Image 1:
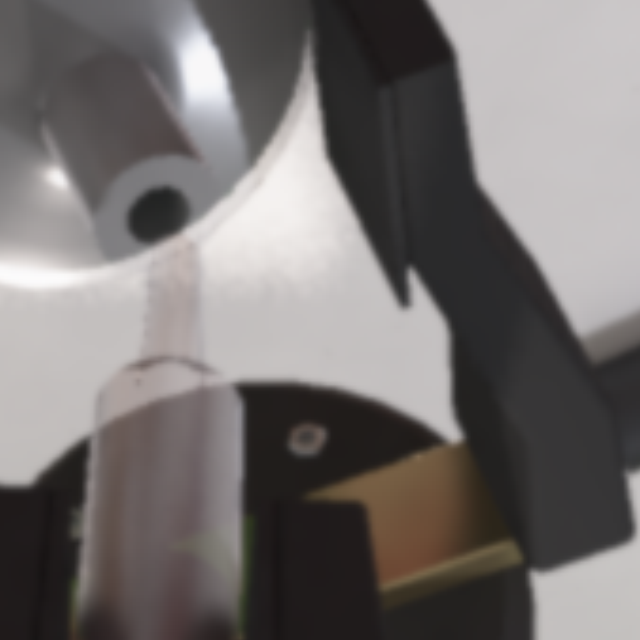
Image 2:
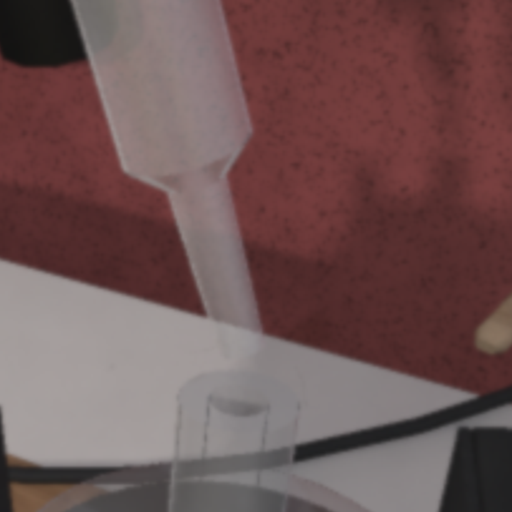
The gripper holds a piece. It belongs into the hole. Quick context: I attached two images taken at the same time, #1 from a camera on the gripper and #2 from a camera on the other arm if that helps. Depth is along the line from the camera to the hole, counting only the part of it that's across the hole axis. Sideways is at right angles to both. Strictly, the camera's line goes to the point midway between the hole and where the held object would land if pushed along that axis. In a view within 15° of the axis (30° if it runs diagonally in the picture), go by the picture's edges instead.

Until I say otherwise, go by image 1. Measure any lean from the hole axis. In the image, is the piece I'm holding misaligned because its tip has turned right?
Yes
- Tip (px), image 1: (176, 254)
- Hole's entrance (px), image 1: (158, 215)
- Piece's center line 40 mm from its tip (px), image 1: (158, 595)
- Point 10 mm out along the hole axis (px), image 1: (193, 279)
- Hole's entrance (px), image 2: (238, 400)
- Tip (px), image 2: (242, 347)
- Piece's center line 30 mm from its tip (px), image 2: (156, 40)
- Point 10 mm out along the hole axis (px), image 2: (249, 309)
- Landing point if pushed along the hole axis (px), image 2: (236, 400)
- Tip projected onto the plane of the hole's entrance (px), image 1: (156, 217)

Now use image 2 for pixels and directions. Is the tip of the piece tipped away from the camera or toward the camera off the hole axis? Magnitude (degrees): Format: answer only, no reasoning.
Toward, 1°
